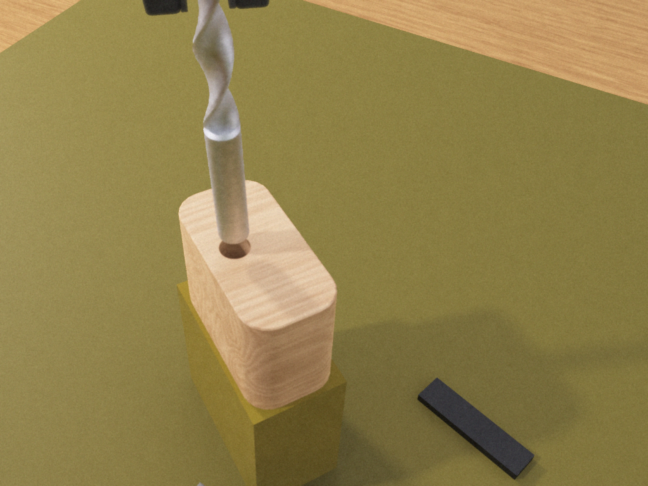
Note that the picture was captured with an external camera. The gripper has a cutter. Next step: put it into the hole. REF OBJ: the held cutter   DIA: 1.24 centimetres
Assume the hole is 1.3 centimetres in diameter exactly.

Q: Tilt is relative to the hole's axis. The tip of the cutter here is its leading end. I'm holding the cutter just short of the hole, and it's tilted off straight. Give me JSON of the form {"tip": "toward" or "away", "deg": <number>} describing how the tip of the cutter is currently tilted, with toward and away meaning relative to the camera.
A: {"tip": "away", "deg": 5}
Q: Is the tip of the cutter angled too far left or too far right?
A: Too far right
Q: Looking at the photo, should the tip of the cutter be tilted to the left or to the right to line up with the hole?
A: To the left.
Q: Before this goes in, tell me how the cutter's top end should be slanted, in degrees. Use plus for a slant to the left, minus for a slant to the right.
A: -2°
